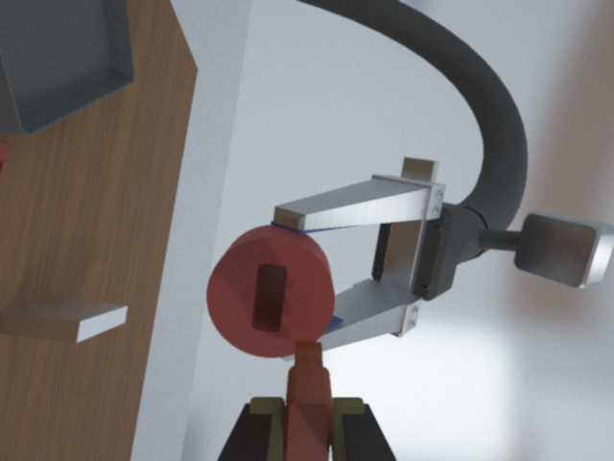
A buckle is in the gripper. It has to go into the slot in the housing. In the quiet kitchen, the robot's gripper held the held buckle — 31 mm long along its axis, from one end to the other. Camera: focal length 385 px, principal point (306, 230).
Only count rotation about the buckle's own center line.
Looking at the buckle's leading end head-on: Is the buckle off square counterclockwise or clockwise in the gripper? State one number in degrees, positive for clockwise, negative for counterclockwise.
-3.5
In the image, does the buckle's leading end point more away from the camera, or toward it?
away
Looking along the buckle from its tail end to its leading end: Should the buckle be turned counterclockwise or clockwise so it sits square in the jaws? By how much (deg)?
counterclockwise, 3.5 deg
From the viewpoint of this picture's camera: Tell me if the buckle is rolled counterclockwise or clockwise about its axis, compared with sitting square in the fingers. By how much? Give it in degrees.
clockwise, 3.5 deg
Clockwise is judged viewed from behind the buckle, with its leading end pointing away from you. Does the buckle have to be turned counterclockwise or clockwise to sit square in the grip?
counterclockwise
